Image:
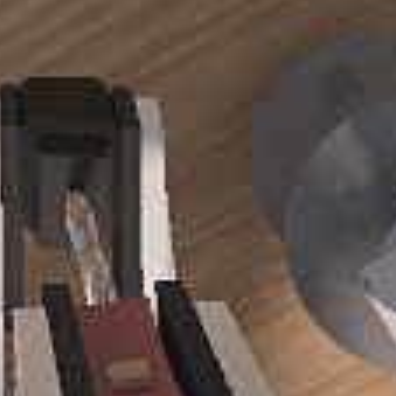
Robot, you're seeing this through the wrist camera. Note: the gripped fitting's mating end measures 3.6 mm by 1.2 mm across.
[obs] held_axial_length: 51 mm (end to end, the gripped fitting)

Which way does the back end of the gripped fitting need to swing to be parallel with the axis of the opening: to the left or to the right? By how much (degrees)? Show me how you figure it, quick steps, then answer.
Leading end at [75, 204]
30 mm back along its center line: [115, 342]
If it were straight, that would be at [99, 347]
The difference has a component of 16.5 px to the right
At about 11.64 px/mm, that's 16.5 / 11.64 = 1.4 mm
Its back end leans asin(1.4 / 30) = 3° that way, so its leading end points to the left
Answer: left, 3 deg

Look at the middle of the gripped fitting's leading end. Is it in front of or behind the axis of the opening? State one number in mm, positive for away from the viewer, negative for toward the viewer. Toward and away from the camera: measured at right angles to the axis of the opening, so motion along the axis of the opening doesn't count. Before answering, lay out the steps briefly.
Leading end at [75, 204], opening at [75, 202]
Gap along the axis ≈ 0.2 mm
Pushed straight in, it lands at [75, 204]
Its miss has a component of 1.5 px away from the viewer
Scale that way ≈ 8.93 px/mm
Offset = 1.5 / 8.93 = 0.2 mm
Answer: +0.2

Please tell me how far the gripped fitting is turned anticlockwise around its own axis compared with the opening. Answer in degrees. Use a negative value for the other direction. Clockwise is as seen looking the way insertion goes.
+10
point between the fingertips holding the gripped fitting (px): [115, 350]
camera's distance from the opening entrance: 14.8 cm
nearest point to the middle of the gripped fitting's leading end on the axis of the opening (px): [75, 203]
